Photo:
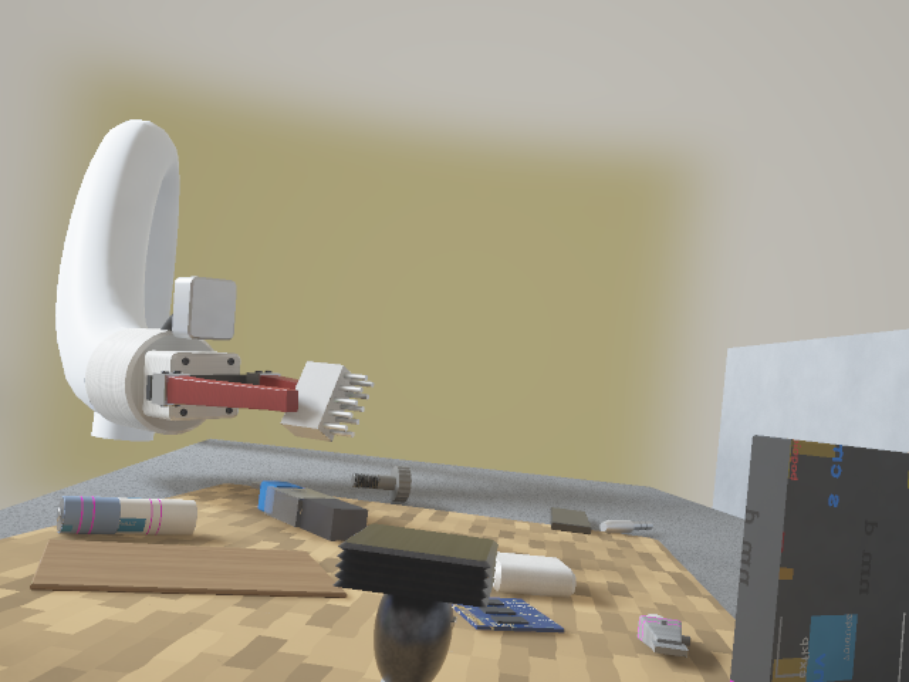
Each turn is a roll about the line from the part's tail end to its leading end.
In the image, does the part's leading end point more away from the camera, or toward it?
toward
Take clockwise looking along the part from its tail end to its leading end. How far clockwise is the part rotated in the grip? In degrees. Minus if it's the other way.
-31
